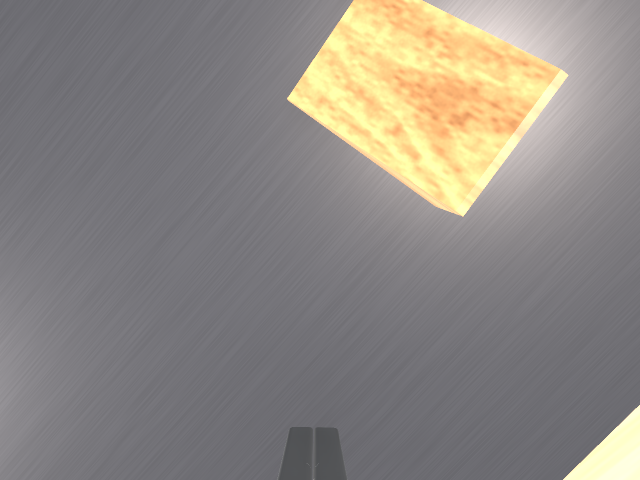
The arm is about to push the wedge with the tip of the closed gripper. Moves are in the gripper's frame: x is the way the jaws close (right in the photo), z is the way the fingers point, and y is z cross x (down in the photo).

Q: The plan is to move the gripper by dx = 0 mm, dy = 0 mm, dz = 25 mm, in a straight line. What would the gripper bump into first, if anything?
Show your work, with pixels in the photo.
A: Path of the gripper's tip: [313, 435] to [314, 392]
Height above the table: 9 mm to -16 mm
After 10 mm, a finger hits the table at [331, 423].
Answer: The table
